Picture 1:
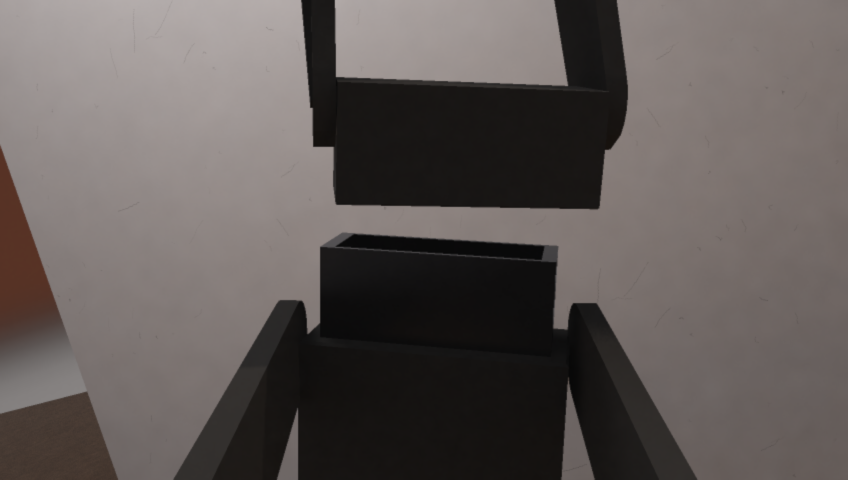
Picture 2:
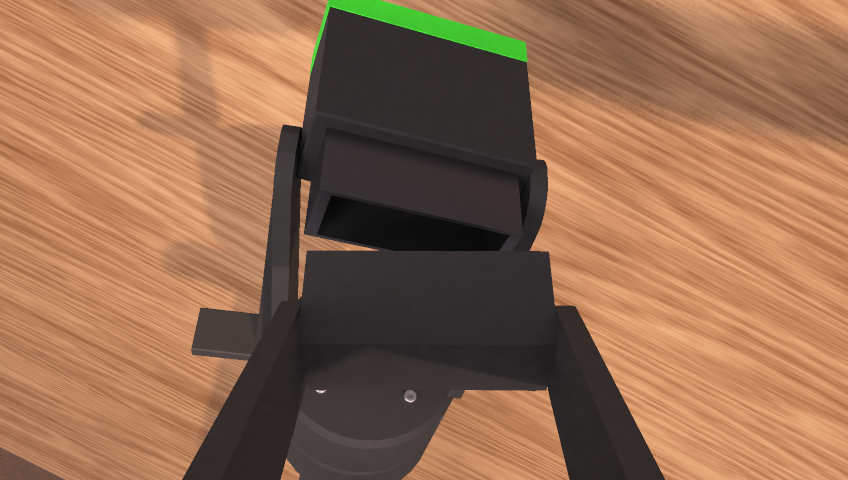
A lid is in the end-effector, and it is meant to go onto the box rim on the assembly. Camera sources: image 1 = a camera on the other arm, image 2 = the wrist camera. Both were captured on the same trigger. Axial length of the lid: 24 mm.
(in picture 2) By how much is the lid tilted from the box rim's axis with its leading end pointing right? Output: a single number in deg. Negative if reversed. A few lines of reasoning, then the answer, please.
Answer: Leading end at (427, 276)
20 mm back along its center line: (427, 351)
If it were straight, that would be at (426, 349)
The difference has a component of 1.1 px right
At about 4.5 px/mm, that's 1.1 / 4.5 = 0.2 mm
Its back end leans asin(0.2 / 20) = 1° that way, so its leading end points left
=> -1
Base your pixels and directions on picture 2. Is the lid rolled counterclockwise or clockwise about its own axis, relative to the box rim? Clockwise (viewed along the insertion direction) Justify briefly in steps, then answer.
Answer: Across its leading end, its midline runs from (311, 276) to (542, 276)
Matched to the box rim, that would run from (313, 255) to (533, 295)
So it's rolled about 18° counterclockwise
=> Counterclockwise
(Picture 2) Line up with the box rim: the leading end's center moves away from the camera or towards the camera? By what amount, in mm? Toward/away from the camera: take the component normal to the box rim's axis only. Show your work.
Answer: Picture 2: leading end at (427, 276), box rim at (413, 234)
Picture 1: leading end at (461, 197), box rim at (441, 246)
Let g be the gap along the axis, d the offset away from picture 2's camera, and s the offset to the right in picture 2
s ≈ 3.6 mm
In picture 2 it looks 9.8 mm out along the axis: 0.78 g + 0.63 d - 0.01 s = 9.8
In picture 1 it looks 10.7 mm out along the axis: 0.98 g - 0.2 d + 0.03 s = 10.7
Solving: g = 11.2 mm, d = 1.8 mm
=> 1.8 mm towards
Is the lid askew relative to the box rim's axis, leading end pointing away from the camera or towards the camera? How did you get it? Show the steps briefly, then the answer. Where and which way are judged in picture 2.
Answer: If it were straight, the lid would be seen about 54° from end-on
It's seen about 57° from end-on
Its back end leans 57 - 54 = 3° away from the camera, so its leading end points towards the camera
=> Towards
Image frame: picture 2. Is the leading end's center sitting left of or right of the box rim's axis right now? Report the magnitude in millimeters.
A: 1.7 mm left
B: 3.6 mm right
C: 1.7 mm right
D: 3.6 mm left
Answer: B
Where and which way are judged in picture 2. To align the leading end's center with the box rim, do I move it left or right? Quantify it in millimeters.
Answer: 3.6 mm left
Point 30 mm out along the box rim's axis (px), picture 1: (446, 109)
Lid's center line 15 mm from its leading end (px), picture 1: (464, 128)
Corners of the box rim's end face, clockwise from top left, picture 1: (319, 246), (342, 232), (558, 245), (556, 262)
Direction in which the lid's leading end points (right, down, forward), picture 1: [-0.04, 0.97, 0.23]
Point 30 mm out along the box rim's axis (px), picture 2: (410, 340)
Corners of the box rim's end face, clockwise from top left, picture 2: (319, 189), (522, 235), (495, 274), (303, 234)
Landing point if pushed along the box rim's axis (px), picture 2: (427, 239)
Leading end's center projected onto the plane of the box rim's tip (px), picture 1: (459, 247)
